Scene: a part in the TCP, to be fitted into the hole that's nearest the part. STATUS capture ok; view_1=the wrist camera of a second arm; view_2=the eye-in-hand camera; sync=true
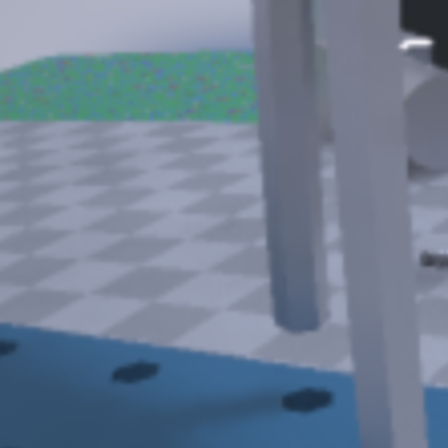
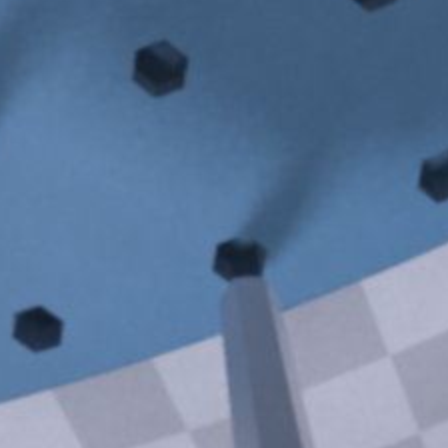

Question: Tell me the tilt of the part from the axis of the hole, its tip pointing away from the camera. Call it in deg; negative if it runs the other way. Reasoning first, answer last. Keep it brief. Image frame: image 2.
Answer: If it were straight, the part would be seen about 26° from end-on
It's seen about 27° from end-on
Its rear end leans 27 - 26 = 1° away from the camera, so its tip points towards the camera
Answer: -1

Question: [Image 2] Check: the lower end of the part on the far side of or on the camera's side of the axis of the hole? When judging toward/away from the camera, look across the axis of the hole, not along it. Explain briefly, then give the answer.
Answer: Image 2: tip at (248, 298), hole at (239, 260)
Image 1: tip at (302, 324), hole at (306, 400)
Let g be the gap along the axis, d the offset away from image 2's camera, and s the offset to the right in image 2
s ≈ 0.1 mm
In image 2 it looks 4.9 mm out along the axis: 0.39 g + 0.92 d = 4.9
In image 1 it looks 9.6 mm out along the axis: 0.91 g + 0.3 d + 0.3 s = 9.6
Solving: g = 10.2 mm, d = 1.0 mm
Answer: Far side

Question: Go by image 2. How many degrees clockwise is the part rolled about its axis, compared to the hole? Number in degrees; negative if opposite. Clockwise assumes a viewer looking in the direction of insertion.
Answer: 22
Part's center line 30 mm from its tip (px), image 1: (286, 90)
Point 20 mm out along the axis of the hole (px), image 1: (290, 254)
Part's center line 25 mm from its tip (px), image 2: (267, 409)
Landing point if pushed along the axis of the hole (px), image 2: (241, 266)
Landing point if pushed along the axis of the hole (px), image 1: (311, 397)

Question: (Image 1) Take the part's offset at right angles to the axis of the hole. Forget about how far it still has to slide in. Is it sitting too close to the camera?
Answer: No

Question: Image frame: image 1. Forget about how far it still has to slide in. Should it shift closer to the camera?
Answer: Yes

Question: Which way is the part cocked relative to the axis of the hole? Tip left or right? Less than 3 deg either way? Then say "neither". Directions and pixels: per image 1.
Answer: neither

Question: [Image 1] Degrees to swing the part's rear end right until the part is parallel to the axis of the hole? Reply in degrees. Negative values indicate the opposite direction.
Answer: -1
